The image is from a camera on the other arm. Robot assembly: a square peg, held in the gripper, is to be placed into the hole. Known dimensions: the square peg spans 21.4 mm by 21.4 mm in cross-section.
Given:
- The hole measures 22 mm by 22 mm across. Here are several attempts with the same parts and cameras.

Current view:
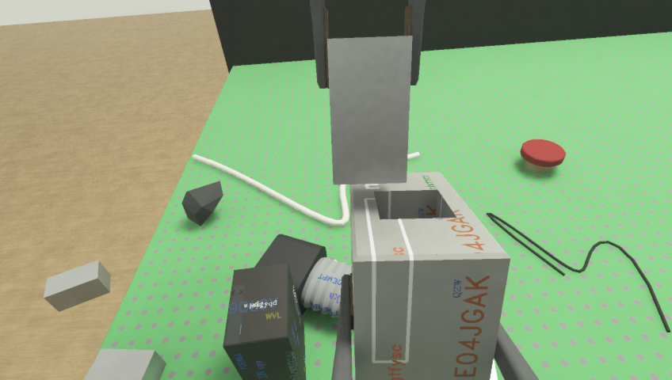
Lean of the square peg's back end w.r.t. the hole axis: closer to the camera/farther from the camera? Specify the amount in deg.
0°

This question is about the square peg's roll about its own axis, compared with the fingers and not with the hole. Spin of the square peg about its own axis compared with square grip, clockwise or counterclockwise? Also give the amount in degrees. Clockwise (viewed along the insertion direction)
0°

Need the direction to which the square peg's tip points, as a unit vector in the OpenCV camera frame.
[0.03, 0.93, 0.36]

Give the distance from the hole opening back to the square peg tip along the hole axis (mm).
9.1

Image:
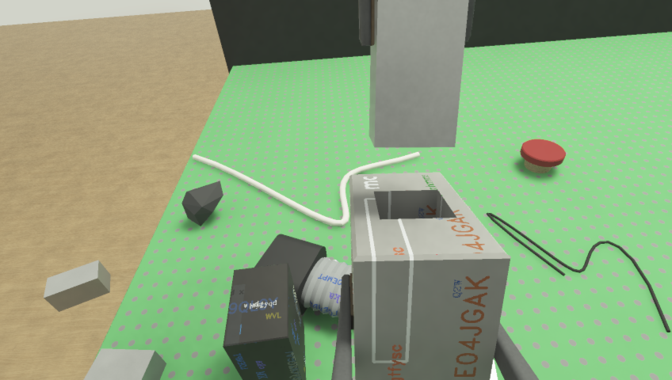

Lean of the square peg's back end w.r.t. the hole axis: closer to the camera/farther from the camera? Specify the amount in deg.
4° farther

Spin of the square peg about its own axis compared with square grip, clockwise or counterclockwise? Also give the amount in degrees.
0°

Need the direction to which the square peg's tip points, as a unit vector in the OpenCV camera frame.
[0.01, 0.96, 0.30]

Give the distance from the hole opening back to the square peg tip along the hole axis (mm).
20.1

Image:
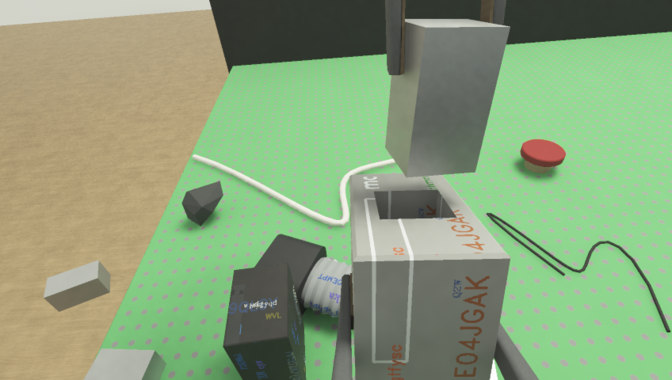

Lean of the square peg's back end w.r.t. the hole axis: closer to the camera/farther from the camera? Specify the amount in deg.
9° closer

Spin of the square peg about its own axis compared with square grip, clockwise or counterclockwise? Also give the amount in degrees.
7° counterclockwise

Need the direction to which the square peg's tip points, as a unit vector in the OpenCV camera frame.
[-0.01, 0.86, 0.51]

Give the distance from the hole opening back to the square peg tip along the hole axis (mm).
12.7

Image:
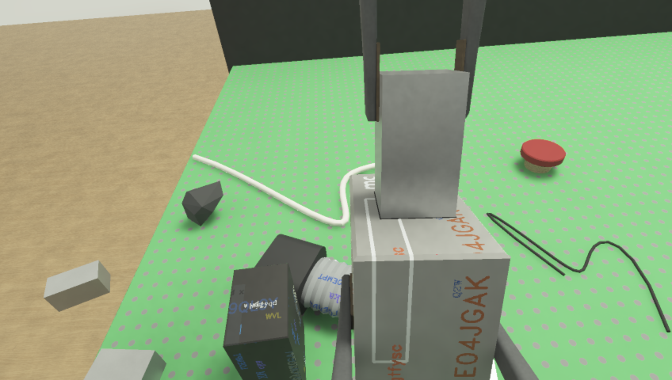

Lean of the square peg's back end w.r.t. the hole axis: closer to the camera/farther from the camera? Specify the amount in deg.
0°

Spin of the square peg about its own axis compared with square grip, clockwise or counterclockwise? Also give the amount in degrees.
0°

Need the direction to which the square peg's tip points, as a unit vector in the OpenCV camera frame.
[0.03, 0.93, 0.36]

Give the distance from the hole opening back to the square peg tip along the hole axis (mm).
0.2

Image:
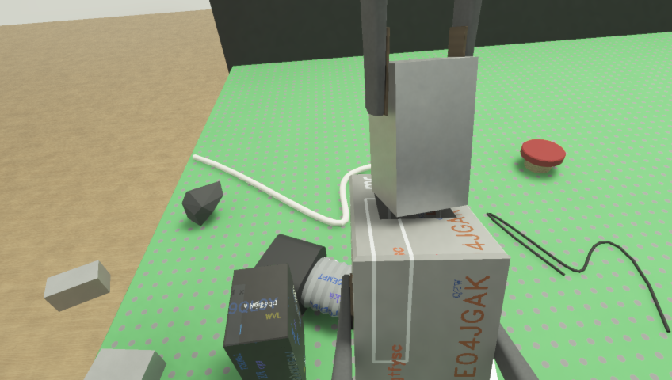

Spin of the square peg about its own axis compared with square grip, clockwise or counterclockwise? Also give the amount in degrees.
12° clockwise

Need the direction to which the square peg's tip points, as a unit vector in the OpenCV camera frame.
[0.07, 0.93, 0.36]

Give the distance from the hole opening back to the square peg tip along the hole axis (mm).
3.3

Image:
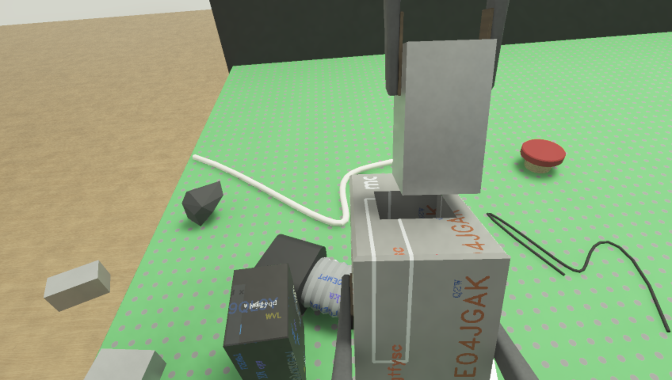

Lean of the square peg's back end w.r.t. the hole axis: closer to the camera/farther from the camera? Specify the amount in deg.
2° farther

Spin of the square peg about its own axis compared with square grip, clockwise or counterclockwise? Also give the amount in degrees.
0°

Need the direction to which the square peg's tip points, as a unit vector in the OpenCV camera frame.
[0.03, 0.95, 0.32]

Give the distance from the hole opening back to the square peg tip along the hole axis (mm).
7.2

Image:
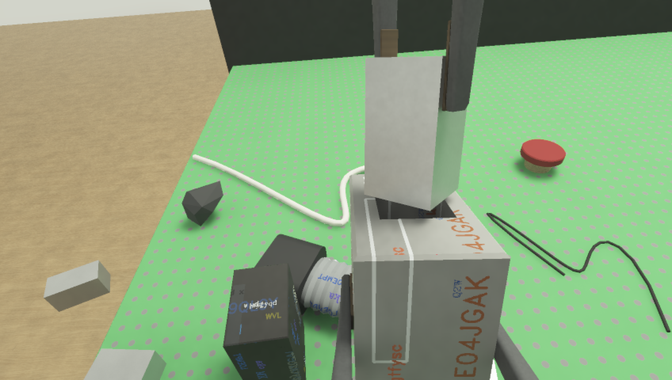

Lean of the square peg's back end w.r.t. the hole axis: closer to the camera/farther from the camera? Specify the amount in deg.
1° farther

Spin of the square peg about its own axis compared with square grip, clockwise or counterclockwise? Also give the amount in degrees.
23° counterclockwise

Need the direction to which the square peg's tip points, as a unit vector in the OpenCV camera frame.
[0.02, 0.94, 0.35]

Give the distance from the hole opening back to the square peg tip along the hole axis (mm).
4.0
